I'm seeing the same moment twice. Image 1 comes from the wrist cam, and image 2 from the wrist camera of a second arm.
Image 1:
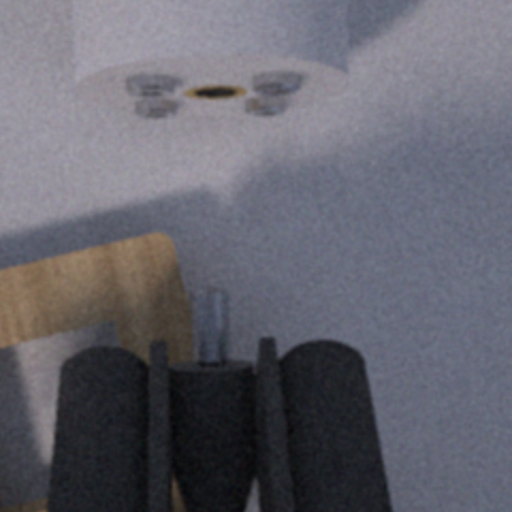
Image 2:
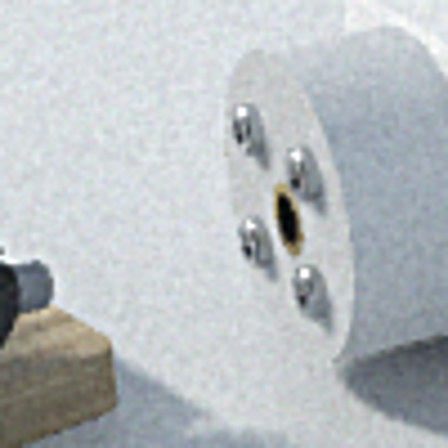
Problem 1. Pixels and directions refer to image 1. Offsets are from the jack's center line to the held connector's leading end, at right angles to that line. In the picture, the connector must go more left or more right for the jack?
More right

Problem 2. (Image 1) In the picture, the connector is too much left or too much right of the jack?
Too much left

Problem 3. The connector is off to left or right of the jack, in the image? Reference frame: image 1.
Left

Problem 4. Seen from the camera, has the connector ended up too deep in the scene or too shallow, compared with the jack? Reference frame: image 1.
Too deep

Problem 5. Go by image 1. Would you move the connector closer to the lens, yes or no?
Yes
